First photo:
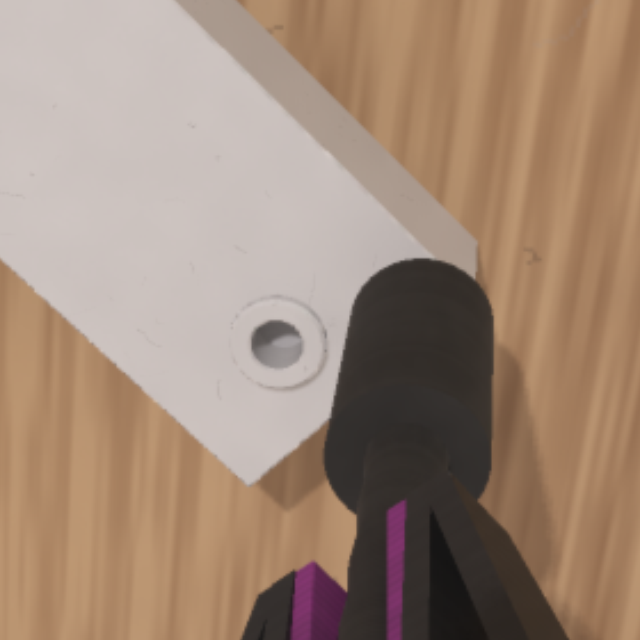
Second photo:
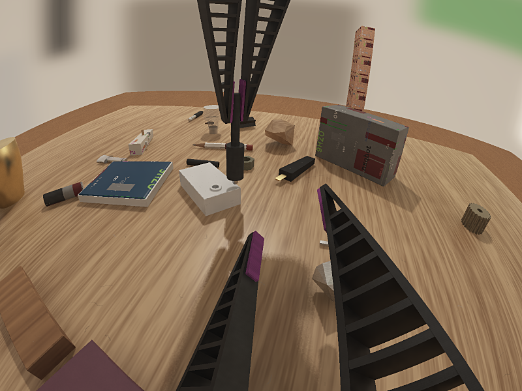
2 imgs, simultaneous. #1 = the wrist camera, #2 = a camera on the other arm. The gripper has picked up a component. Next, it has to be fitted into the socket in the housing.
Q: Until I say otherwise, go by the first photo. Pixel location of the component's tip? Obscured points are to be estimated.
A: x=424, y=301
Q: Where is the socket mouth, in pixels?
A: x=276, y=346
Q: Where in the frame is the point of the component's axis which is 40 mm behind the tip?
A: x=404, y=479
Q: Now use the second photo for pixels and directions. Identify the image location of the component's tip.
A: x=235, y=183
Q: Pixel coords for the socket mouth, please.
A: x=215, y=186
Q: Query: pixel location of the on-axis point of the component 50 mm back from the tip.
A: x=235, y=129
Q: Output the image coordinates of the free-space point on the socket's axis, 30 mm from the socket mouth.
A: x=214, y=155
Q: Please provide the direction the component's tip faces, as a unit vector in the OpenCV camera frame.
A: [-0.05, 0.84, 0.53]
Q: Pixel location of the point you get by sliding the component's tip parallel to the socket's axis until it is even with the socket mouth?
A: x=235, y=185
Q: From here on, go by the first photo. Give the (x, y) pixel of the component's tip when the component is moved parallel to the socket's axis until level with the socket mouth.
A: x=424, y=295
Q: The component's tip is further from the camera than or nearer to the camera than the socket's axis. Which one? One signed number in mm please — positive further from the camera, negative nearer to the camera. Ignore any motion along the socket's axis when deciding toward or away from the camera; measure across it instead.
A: -9
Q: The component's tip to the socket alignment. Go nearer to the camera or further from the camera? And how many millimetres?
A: further, 9 mm
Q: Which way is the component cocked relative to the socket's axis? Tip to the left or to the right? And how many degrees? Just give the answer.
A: 0.0 degrees
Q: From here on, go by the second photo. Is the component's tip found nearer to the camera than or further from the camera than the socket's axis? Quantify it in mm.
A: further, 2 mm
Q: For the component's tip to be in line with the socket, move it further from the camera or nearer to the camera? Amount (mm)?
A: nearer, 2 mm
